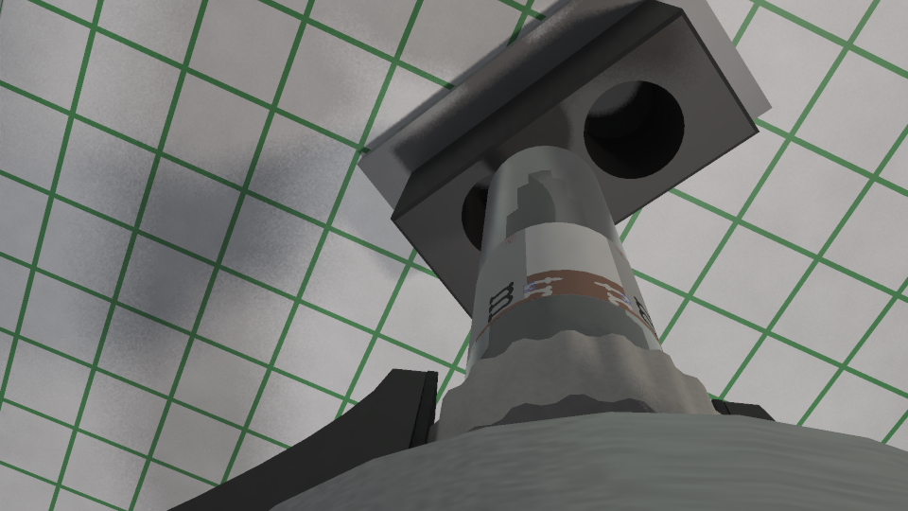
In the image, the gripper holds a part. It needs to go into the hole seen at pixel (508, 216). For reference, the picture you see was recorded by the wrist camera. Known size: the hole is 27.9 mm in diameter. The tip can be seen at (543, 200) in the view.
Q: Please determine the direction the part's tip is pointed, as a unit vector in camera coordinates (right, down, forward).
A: [0.08, -0.35, 0.93]
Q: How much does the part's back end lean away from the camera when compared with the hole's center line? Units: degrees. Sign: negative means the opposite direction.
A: -0.7
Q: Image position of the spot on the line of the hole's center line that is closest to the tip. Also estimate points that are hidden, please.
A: (507, 266)
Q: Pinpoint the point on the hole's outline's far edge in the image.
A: (510, 260)
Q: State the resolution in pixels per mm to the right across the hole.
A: 3.4
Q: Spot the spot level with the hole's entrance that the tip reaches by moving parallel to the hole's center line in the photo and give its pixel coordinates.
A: (538, 159)
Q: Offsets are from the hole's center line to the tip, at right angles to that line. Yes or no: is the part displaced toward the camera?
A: Yes
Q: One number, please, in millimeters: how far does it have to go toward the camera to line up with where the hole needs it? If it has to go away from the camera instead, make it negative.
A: -17 mm
